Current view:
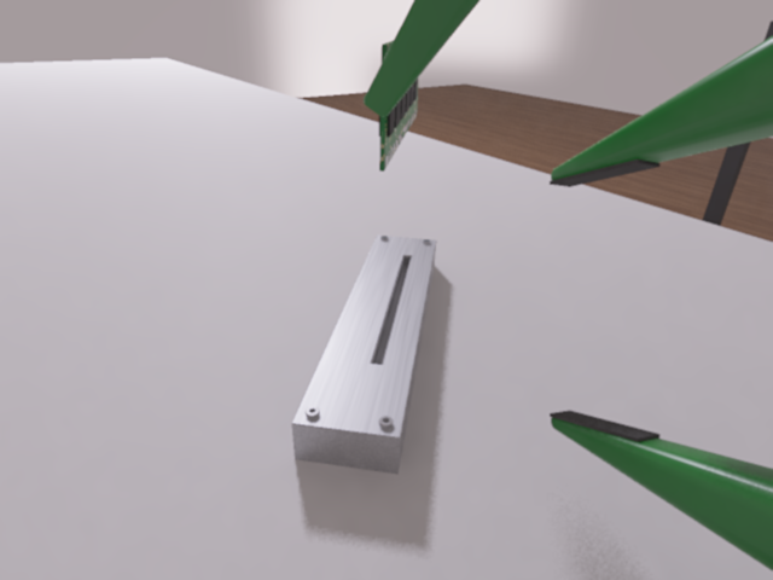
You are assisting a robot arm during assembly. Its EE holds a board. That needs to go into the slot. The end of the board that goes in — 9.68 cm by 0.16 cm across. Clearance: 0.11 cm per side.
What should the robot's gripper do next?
It's lined up and straight, so push it straight in.
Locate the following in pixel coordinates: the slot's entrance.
[395, 299]
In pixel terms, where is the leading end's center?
[401, 137]
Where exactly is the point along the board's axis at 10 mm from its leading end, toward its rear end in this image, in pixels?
[402, 111]
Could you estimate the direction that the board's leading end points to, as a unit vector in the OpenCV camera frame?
[-0.02, 0.87, 0.48]
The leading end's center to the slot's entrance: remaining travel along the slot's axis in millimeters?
74.4 mm
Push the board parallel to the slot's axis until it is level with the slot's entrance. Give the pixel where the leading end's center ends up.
[395, 300]
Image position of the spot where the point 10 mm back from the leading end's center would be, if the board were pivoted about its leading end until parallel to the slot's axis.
[402, 111]
